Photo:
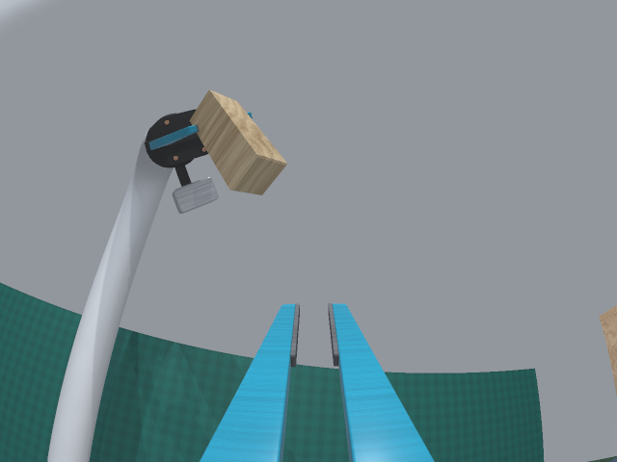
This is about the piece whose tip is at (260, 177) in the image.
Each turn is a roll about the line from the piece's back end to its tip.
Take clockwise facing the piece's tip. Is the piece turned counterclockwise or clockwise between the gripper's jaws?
clockwise

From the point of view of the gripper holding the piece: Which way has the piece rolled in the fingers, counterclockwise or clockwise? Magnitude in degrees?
counterclockwise, 32 degrees
